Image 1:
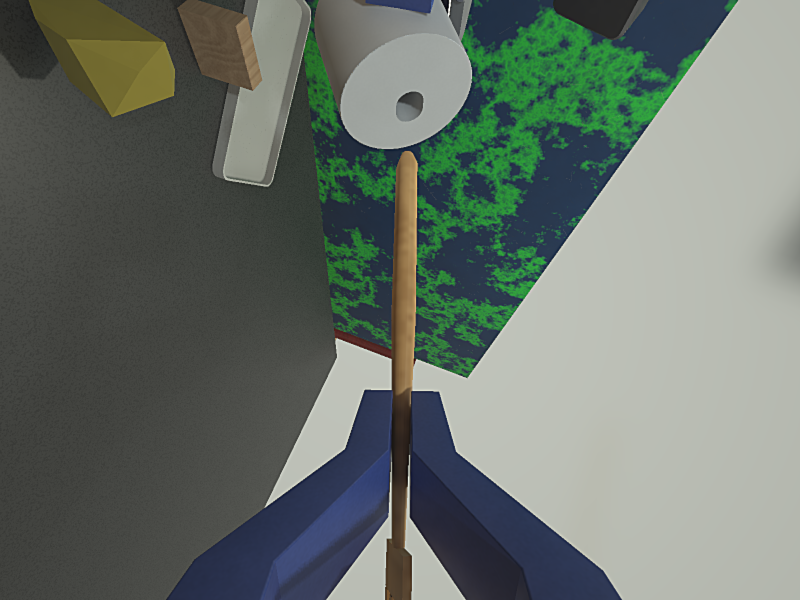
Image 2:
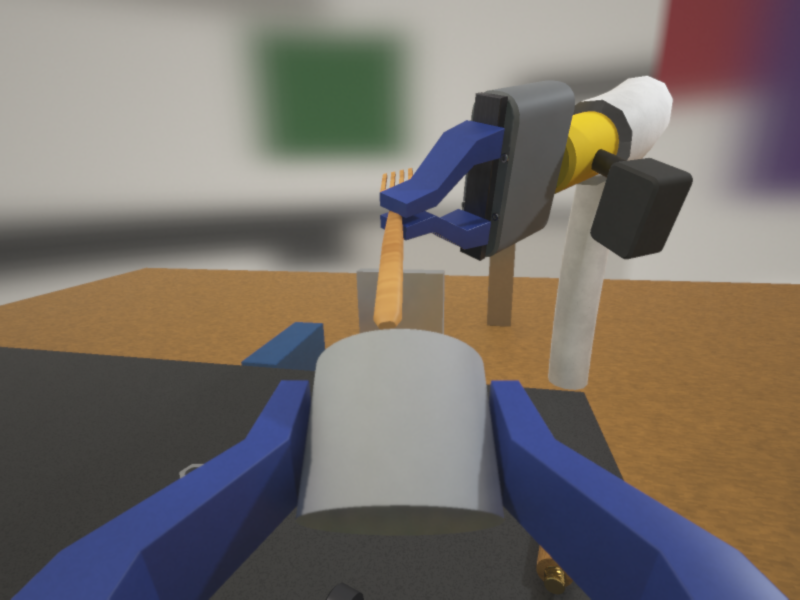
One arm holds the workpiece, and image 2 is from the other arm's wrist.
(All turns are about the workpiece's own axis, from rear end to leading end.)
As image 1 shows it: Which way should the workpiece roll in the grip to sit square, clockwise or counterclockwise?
counterclockwise
